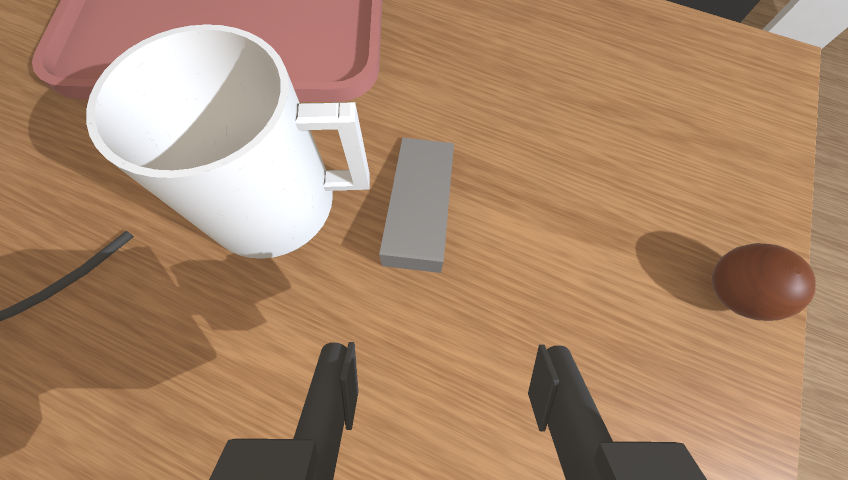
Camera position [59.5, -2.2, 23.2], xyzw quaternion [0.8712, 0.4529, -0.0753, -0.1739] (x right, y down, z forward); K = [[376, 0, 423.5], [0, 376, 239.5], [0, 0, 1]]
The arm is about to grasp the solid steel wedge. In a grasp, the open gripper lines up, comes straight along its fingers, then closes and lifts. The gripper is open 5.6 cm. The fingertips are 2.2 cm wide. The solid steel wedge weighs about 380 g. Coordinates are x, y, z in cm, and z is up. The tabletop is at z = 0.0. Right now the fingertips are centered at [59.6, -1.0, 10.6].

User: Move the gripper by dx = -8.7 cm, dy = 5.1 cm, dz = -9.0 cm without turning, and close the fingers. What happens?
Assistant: It's held firmly, and lifts cleanly.

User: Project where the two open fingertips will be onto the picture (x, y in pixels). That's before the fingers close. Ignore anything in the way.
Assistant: [373, 208] and [461, 210]

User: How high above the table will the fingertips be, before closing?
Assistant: 1.6 cm
